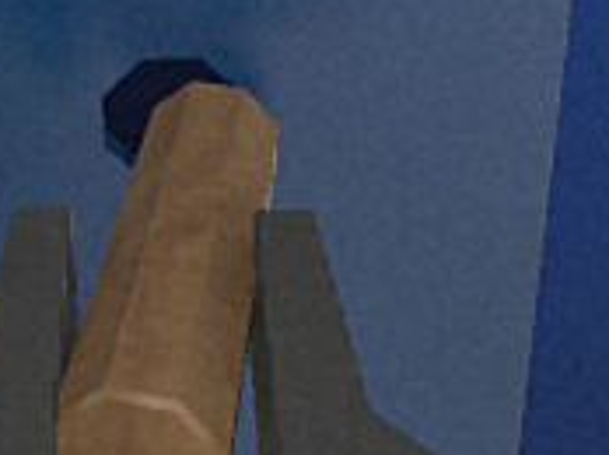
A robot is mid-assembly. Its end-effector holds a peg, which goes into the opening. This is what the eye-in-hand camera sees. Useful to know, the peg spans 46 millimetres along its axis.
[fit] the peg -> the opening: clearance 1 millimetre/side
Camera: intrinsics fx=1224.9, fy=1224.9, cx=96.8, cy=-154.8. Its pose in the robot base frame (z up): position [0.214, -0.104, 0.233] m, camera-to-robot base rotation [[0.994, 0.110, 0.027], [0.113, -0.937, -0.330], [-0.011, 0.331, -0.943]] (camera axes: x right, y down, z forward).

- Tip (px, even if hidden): (214, 136)
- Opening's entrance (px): (172, 120)
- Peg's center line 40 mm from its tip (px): (149, 413)
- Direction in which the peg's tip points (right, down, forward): [0.22, -0.33, 0.92]
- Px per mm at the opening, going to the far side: 7.7
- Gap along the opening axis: 3.5 mm
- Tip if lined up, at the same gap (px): (173, 137)
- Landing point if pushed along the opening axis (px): (212, 119)

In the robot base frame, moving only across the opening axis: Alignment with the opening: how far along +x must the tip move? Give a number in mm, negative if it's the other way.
-4.5

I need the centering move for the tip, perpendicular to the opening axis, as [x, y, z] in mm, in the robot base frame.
[-4.5, -0.6, 0.0]

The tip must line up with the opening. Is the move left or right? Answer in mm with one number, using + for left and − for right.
4.5

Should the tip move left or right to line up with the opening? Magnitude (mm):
Left, 4.5 mm

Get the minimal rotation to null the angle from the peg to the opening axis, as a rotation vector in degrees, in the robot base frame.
[-2, 12, 0]

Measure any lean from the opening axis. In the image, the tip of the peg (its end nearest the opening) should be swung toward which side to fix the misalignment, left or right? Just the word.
left

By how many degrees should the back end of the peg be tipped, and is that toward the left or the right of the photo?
12°, toward the right.
